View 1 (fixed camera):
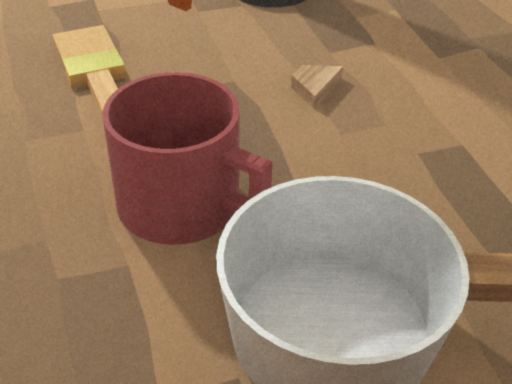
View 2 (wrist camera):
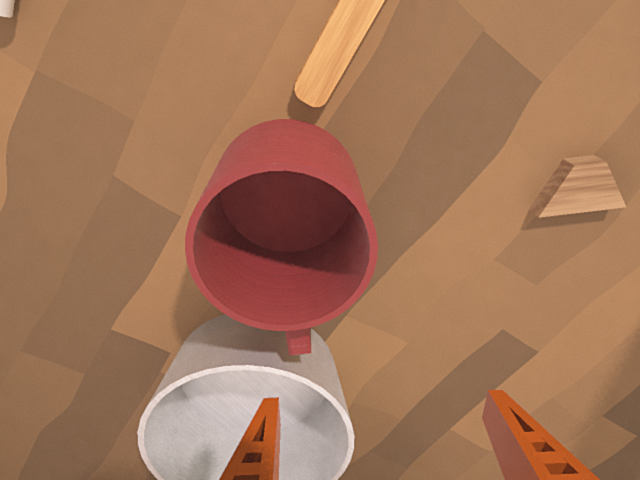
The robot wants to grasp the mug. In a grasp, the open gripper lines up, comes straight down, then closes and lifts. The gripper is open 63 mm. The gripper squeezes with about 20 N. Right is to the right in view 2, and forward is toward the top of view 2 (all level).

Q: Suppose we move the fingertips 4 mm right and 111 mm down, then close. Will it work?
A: Yes
